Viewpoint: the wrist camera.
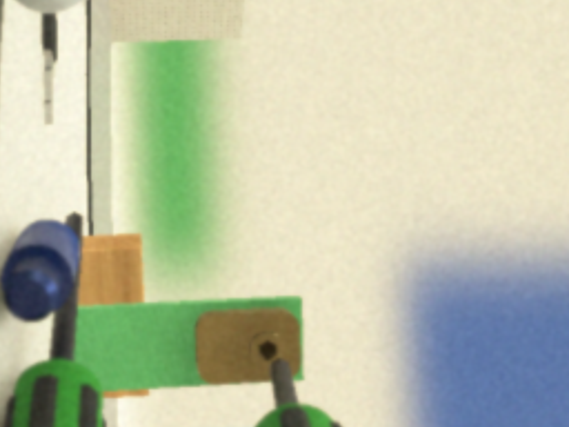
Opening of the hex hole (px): (267, 350)
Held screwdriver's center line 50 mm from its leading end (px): (287, 407)
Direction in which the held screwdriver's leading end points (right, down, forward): [0.00, -0.20, 0.98]

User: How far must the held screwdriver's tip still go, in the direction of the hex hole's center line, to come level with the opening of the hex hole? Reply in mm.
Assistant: Hard to tell from nearly end-on: probably 22 to 53 mm. A look from the side would settle it.
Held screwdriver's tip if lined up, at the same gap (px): (279, 367)
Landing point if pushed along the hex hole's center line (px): (267, 350)

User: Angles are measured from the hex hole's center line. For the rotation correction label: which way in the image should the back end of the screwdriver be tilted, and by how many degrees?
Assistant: Right, 6°

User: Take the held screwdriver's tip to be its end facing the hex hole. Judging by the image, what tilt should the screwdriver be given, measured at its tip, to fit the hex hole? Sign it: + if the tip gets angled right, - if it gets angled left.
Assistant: -6°

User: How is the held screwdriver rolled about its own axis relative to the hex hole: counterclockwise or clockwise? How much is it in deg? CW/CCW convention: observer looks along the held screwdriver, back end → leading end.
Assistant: Can't tell exactly from this view: somewhere between 27° clockwise and 2° counterclockwise. I'd look again from closer, or from another side.

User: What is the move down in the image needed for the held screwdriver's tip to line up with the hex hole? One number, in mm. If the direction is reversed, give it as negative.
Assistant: 0.0
